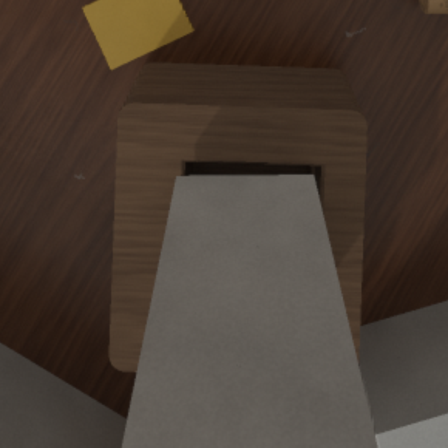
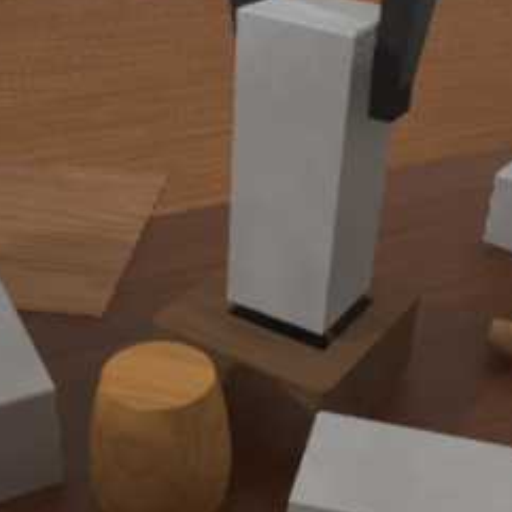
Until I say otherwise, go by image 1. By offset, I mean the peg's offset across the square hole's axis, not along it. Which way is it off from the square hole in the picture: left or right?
Left

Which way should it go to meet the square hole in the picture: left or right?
Right

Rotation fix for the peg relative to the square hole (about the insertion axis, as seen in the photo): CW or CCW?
CW
